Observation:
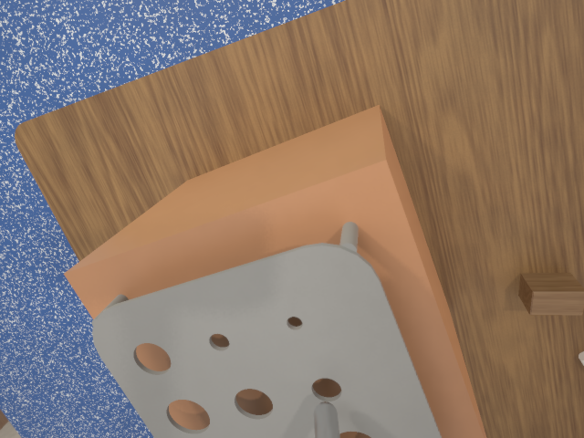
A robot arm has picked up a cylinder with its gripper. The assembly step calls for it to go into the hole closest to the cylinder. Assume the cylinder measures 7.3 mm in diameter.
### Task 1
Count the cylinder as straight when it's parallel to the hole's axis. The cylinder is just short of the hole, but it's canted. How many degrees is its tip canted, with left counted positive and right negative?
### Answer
+10.1°
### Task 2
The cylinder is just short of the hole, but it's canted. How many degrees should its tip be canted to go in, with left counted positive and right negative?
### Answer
-10.1°
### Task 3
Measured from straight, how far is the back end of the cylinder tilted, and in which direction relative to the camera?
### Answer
4.5°, away from the camera
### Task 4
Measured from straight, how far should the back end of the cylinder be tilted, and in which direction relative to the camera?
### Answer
4.5°, toward the camera
